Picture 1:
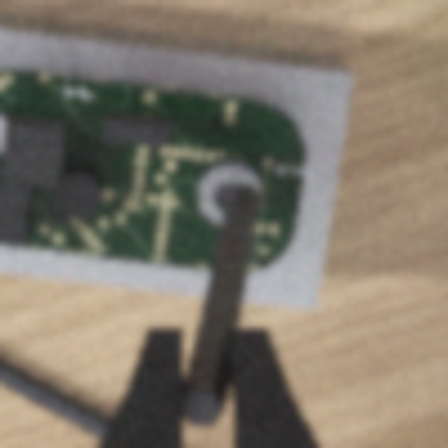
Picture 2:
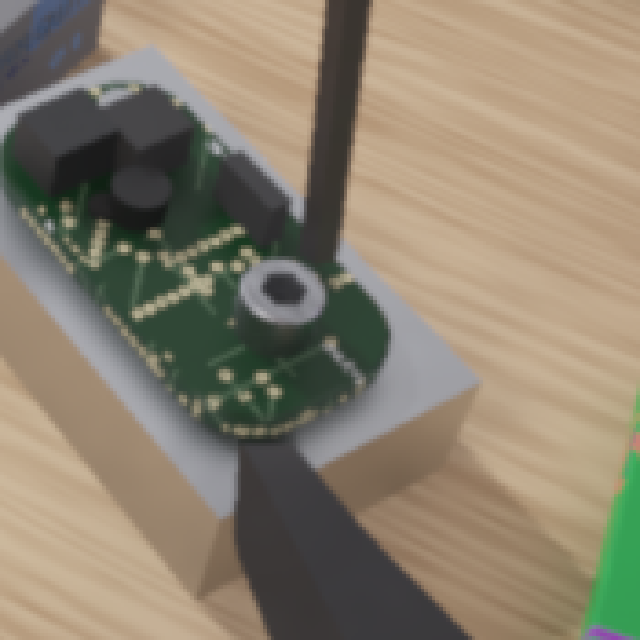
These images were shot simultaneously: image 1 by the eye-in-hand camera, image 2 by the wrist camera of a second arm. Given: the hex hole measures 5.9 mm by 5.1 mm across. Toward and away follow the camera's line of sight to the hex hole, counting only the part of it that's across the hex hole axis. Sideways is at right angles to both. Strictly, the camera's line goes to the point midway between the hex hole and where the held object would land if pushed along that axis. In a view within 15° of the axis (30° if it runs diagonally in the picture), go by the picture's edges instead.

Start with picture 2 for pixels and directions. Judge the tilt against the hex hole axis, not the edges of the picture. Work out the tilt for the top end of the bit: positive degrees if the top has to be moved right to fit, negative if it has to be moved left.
+7°

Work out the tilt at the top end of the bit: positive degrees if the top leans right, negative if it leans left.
-7°

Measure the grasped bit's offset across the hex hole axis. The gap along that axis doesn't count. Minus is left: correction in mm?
-2.6 mm

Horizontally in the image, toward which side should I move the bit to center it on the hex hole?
The left.
